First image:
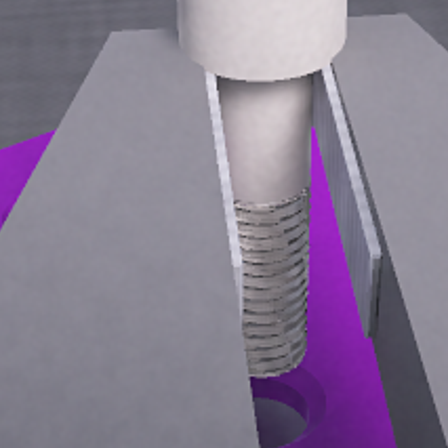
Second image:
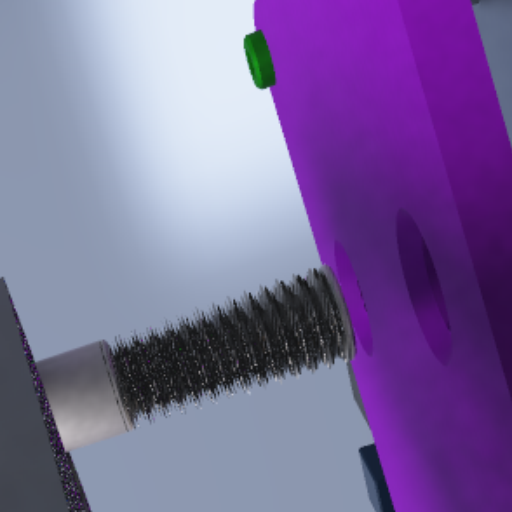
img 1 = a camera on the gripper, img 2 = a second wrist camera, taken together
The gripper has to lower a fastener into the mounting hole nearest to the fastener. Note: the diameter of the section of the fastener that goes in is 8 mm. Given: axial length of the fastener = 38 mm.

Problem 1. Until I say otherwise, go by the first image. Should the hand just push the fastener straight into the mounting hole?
Yes. It's lined up and straight, so push it straight in.
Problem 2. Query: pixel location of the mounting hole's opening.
(256, 400)
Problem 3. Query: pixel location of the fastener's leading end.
(261, 349)
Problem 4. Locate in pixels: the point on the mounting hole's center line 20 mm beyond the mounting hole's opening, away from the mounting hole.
(255, 218)
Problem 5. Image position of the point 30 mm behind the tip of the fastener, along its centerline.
(261, 43)
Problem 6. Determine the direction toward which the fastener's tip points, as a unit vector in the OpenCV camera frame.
[0.06, 0.81, 0.58]
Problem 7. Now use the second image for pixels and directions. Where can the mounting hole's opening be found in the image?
(423, 287)
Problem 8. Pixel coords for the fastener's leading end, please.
(341, 311)
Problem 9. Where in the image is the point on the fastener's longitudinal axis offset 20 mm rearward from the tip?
(90, 394)
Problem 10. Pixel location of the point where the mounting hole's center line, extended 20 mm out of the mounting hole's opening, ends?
(165, 372)
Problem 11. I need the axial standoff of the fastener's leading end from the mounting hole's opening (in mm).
6.1 mm
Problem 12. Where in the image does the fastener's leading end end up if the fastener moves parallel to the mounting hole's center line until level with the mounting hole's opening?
(423, 284)
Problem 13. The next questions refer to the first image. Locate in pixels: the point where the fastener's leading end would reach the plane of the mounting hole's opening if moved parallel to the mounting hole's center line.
(261, 401)
